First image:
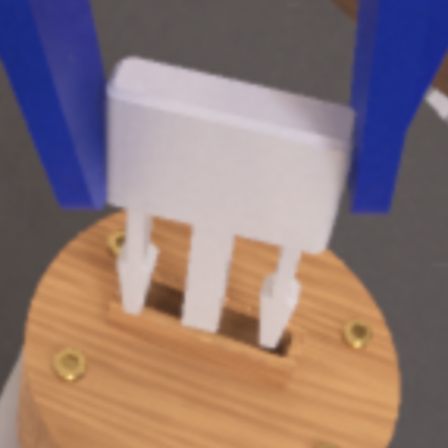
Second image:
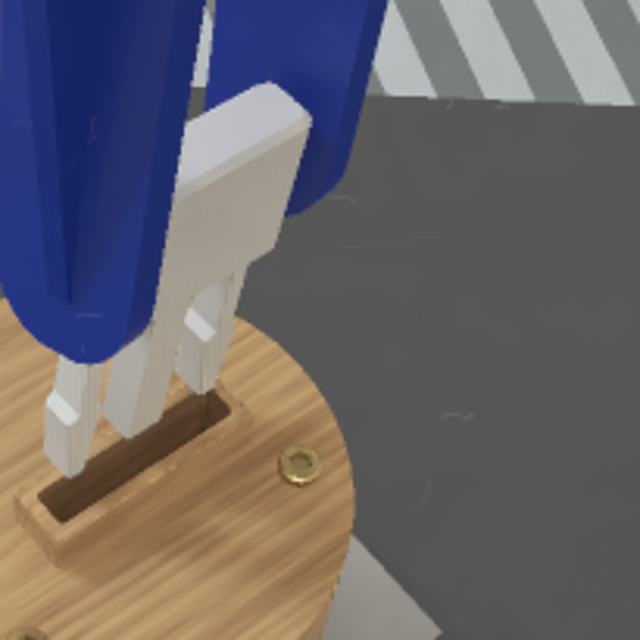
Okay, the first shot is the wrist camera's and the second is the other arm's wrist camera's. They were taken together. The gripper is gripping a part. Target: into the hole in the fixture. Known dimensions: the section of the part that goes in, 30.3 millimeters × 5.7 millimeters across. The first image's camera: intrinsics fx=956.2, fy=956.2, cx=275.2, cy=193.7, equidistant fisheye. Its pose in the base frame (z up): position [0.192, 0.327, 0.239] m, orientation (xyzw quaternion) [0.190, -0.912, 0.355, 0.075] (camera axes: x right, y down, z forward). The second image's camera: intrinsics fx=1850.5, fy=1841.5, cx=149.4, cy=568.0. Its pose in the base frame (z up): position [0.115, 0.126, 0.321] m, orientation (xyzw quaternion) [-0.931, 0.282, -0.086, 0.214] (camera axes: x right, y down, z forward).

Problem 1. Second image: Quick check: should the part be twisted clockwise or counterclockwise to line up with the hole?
clockwise
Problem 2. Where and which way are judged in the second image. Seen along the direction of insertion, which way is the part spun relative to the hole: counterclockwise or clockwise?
It's spun counterclockwise.
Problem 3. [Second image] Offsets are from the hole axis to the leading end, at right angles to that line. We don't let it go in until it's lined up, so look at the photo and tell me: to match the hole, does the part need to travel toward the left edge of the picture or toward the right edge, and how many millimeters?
Toward the right edge, 1.1 mm
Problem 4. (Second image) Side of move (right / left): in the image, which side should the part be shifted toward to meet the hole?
Right
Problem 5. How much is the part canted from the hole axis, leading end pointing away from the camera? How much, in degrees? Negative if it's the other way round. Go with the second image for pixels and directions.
-5.5
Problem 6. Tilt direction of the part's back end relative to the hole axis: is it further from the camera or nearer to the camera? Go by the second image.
Further
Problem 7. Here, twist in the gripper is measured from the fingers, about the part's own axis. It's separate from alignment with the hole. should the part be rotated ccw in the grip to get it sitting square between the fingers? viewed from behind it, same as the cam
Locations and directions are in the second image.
yes
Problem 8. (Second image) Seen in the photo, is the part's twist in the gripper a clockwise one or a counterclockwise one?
It's a clockwise twist.
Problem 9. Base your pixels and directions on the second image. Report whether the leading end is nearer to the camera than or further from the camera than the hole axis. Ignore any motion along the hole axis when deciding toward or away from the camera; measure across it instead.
Further
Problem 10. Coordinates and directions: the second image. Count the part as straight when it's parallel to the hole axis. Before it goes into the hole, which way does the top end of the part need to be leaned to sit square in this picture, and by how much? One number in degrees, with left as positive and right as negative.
5.6°
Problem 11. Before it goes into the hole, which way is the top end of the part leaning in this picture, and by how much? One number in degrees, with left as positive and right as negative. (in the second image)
-5.6°
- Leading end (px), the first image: (202, 317)
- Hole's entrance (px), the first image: (210, 316)
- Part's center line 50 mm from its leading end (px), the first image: (232, 109)
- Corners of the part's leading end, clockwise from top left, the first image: (131, 285), (281, 322), (275, 348), (122, 311)
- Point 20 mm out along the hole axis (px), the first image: (237, 252)
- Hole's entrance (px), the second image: (135, 452)
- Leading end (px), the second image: (130, 418)
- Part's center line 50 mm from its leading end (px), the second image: (187, 165)
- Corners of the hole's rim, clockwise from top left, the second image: (34, 494), (207, 383), (234, 412), (60, 525)
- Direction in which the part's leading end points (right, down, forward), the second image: [-0.14, 0.52, 0.84]
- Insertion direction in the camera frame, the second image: [-0.04, 0.45, 0.89]
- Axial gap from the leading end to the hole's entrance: 3.6 mm
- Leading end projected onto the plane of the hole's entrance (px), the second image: (129, 431)
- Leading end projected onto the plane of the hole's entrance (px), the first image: (198, 327)
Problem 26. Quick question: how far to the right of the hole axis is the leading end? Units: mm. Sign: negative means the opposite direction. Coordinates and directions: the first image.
-1.3
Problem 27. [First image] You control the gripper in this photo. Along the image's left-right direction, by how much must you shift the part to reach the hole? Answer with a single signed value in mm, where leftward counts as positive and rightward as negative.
-1.3 mm
